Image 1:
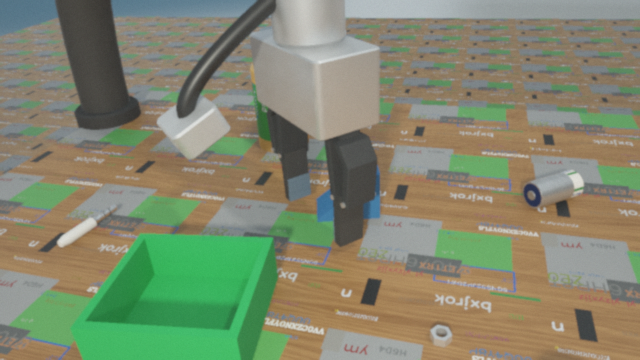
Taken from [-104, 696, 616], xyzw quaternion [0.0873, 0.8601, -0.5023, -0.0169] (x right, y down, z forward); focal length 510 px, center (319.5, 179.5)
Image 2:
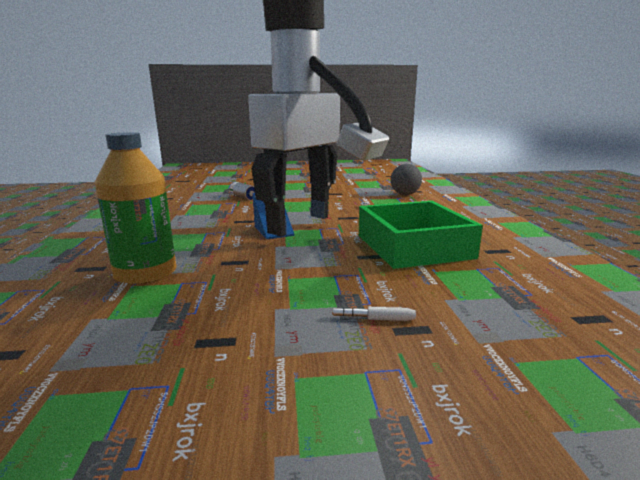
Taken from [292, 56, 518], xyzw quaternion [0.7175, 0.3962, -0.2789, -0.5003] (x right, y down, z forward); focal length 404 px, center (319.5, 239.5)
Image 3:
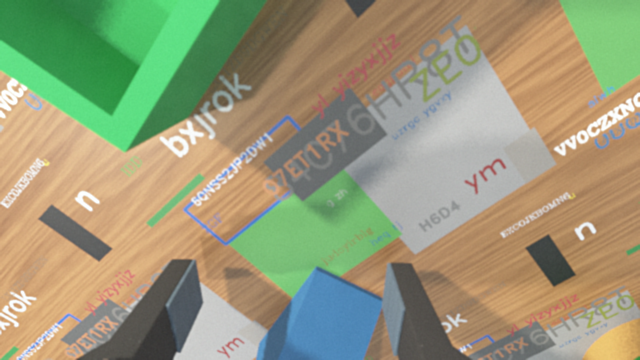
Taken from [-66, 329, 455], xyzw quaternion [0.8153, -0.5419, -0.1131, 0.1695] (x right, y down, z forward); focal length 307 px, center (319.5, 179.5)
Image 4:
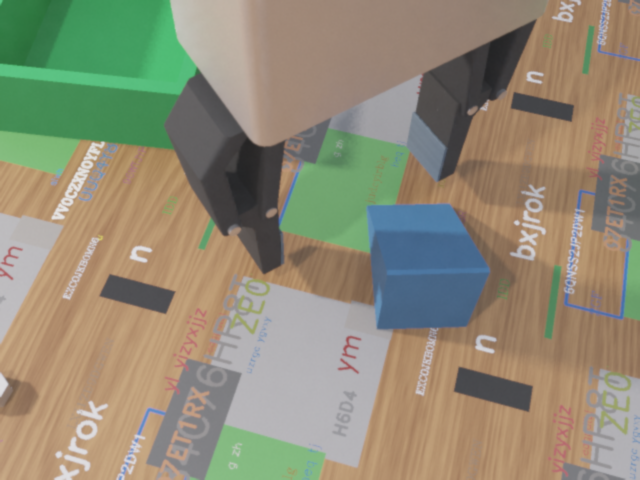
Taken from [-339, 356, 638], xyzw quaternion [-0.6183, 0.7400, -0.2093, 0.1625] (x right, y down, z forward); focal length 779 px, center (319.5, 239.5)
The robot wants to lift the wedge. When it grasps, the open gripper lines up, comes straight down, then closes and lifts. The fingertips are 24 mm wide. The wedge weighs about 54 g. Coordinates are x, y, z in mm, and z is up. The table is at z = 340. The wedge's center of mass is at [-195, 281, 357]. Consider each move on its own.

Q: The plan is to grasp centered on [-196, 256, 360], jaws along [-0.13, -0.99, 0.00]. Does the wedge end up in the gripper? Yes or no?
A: No

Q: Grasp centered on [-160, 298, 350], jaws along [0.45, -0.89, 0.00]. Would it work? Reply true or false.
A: false

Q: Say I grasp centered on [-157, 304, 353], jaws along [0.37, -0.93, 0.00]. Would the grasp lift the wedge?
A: No

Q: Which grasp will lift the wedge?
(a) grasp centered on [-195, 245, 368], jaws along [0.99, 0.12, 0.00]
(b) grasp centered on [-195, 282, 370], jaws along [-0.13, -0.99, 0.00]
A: (b)

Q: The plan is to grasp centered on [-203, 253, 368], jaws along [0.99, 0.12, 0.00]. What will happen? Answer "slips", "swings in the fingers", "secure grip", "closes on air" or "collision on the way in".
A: slips

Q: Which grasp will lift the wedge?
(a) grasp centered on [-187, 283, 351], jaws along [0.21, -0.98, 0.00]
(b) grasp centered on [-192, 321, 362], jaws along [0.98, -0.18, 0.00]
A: (a)
